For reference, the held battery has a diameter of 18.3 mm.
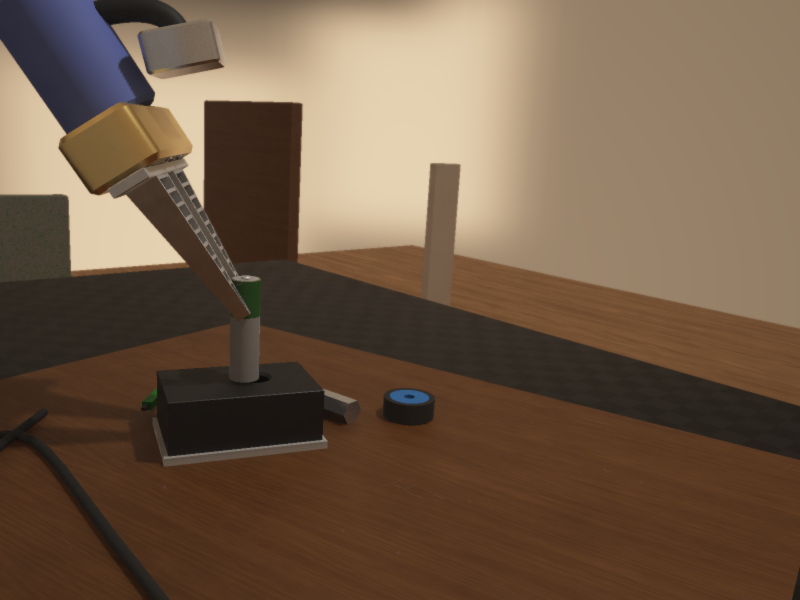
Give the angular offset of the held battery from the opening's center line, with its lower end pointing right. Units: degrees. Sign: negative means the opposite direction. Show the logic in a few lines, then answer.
Lower end at (244, 378)
50 mm back along its center line: (245, 301)
If it were straight, that would be at (245, 301)
The difference has a component of 0.0 px left
At about 1.64 px/mm, that's 0.0 / 1.64 = 0.0 mm
Its rear end leans asin(0.0 / 50) = 0° that way
=> 0
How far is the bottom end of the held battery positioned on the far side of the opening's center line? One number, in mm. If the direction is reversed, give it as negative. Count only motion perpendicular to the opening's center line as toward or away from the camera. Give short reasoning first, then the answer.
Lower end at (244, 378), opening at (253, 377)
Gap along the axis ≈ 1.7 mm
Pushed straight in, it lands at (244, 380)
Its miss has a component of 3.9 px toward the camera
Scale that way ≈ 0.5 px/mm
Offset = 3.9 / 0.5 = 7.8 mm
=> -7.8
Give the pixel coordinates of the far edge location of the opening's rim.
(253, 372)
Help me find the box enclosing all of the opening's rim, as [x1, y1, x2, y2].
[237, 372, 269, 382]
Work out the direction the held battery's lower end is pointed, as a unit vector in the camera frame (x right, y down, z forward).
[-0.06, 0.97, 0.22]
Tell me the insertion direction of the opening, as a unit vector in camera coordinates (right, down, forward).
[-0.06, 0.97, 0.22]
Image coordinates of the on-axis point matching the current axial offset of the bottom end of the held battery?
(253, 374)
